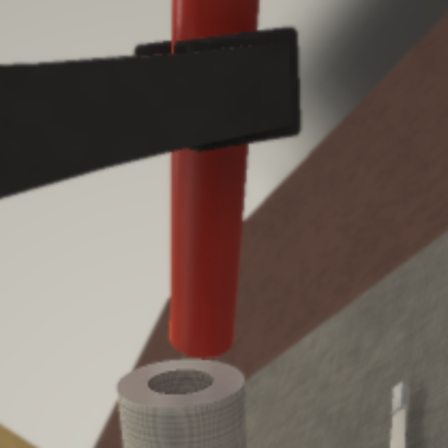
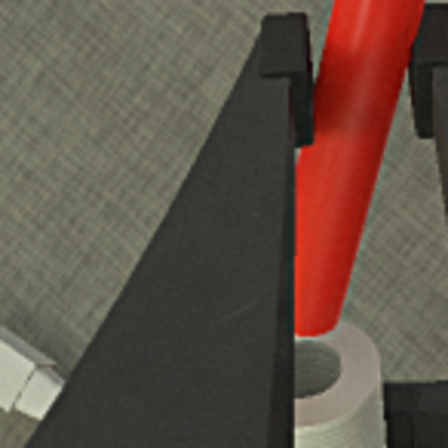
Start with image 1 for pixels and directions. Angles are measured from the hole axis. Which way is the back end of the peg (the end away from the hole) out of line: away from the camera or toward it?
Toward it

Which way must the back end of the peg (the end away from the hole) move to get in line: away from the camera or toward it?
Away from the camera

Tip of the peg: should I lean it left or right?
Right.

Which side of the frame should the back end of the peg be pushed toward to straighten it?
Left

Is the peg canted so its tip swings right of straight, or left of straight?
Left

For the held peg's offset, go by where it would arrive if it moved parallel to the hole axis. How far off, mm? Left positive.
-4.3 mm

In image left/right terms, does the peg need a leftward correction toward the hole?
Yes

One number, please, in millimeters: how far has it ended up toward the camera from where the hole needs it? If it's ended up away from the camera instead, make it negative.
-1.1 mm
